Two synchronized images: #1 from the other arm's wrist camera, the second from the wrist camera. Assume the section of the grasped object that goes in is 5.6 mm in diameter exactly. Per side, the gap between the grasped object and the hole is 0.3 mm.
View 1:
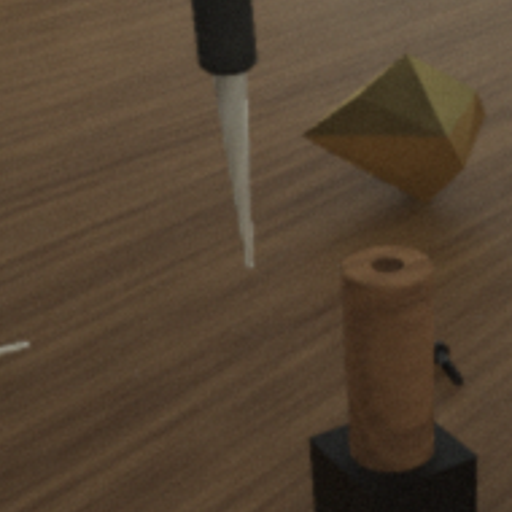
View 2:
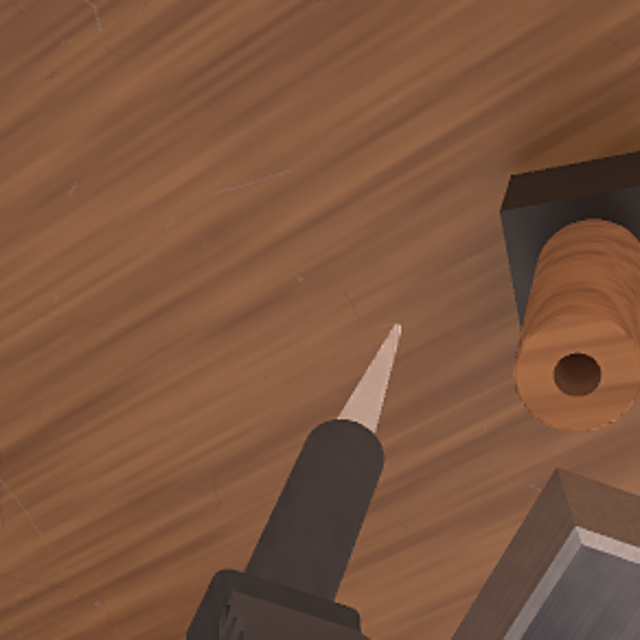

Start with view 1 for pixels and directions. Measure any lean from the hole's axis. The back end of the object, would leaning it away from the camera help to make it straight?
Yes

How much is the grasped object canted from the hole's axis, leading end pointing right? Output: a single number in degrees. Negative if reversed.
0.3

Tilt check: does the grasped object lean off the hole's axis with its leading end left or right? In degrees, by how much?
0.3° right
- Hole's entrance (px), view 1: (387, 264)
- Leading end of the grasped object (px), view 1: (249, 266)
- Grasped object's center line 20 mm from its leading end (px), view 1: (238, 161)
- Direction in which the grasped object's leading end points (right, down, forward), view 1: [0.02, 0.85, 0.53]
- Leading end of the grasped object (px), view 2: (397, 328)
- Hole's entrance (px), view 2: (577, 375)
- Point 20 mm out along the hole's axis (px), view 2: (568, 439)
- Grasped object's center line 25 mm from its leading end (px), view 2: (362, 410)
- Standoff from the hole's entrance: 1.5 mm
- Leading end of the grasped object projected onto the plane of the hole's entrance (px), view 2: (399, 324)
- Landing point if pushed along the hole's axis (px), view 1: (250, 273)

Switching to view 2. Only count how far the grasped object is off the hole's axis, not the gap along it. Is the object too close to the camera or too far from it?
Too close

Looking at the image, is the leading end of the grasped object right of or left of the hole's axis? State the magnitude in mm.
24.6 mm left

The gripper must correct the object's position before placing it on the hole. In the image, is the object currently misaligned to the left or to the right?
To the left

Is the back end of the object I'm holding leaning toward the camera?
No.

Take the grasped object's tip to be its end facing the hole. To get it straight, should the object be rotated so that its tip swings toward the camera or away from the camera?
Away from the camera
